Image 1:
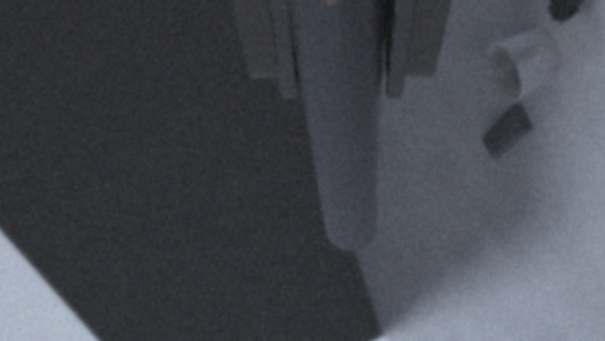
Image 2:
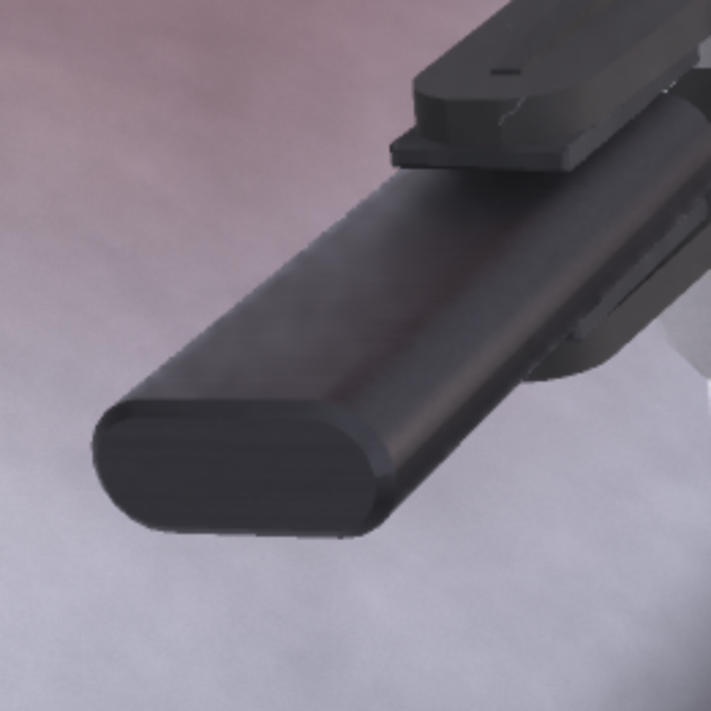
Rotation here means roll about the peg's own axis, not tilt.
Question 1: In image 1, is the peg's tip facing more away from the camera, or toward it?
Away
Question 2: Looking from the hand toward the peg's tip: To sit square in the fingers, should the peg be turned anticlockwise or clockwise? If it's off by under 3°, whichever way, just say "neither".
Anticlockwise
